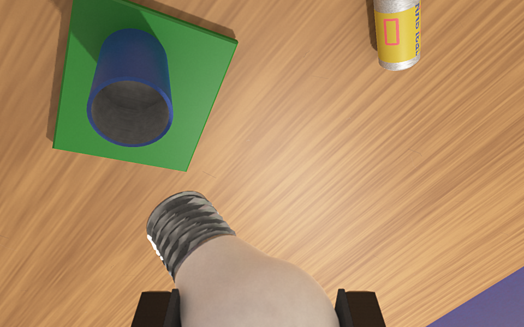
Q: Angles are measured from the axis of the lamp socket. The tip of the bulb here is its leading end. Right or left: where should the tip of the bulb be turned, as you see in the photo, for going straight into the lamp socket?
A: right

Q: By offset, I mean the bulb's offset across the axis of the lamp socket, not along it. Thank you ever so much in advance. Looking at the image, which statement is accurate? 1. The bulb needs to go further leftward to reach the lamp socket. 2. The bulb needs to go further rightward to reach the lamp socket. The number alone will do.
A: 1

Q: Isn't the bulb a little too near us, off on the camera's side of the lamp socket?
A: No
